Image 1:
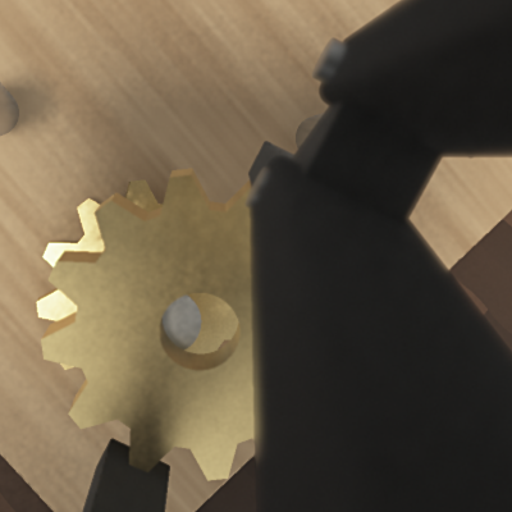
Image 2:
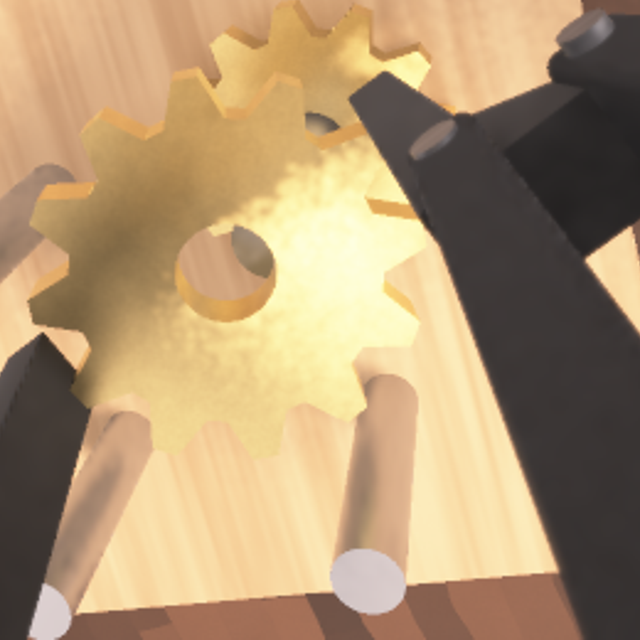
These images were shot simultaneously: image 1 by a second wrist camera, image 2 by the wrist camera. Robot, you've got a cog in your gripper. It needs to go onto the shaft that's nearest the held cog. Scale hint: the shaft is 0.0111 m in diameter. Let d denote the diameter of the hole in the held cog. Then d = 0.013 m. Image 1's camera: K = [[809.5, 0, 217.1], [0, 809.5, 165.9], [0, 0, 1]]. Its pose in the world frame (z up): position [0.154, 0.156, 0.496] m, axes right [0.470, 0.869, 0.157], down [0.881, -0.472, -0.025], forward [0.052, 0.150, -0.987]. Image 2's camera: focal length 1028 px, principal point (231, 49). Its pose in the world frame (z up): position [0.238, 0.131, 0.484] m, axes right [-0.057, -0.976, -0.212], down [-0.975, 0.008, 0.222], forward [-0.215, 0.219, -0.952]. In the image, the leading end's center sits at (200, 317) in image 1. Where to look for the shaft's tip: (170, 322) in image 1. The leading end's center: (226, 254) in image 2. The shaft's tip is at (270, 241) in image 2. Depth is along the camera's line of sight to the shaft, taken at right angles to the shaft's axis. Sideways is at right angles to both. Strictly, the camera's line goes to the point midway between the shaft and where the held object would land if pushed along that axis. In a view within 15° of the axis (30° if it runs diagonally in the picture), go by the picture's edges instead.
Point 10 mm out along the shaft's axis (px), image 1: (176, 332)
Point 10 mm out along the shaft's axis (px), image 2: (256, 272)
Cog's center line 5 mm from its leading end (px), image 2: (226, 267)
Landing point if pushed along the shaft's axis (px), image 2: (235, 236)
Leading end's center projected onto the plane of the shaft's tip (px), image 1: (195, 311)
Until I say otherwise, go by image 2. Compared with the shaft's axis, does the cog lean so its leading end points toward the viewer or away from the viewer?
Away
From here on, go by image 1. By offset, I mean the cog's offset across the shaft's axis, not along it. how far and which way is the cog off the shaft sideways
4.6 mm right
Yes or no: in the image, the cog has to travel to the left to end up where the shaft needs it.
Yes
